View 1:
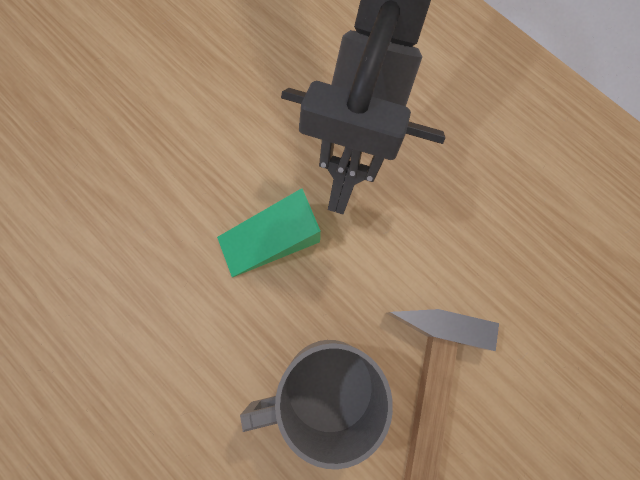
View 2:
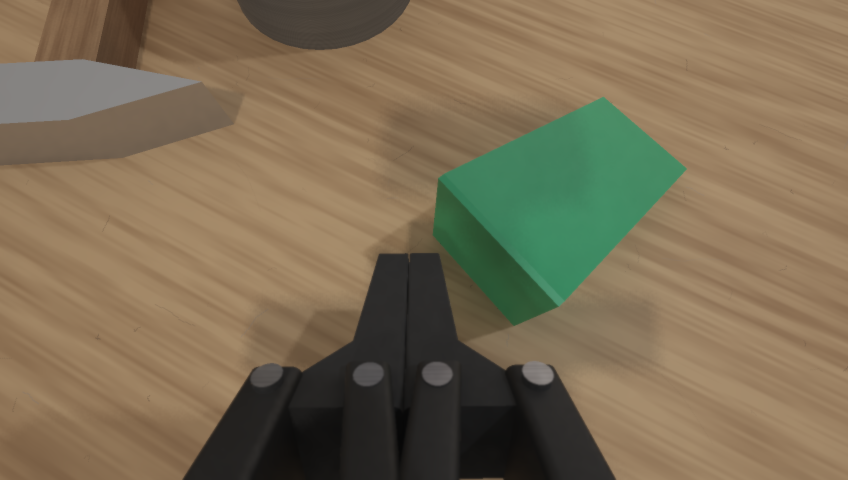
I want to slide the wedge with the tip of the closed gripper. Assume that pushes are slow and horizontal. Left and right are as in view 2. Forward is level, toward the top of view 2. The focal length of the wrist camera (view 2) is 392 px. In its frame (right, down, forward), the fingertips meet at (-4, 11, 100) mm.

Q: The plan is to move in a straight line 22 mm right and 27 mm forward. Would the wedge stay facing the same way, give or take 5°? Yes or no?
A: No

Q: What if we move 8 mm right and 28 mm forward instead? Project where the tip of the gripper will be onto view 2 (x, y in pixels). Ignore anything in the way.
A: (440, 185)

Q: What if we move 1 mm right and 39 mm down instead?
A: (415, 306)

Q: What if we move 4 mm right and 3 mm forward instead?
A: (424, 272)
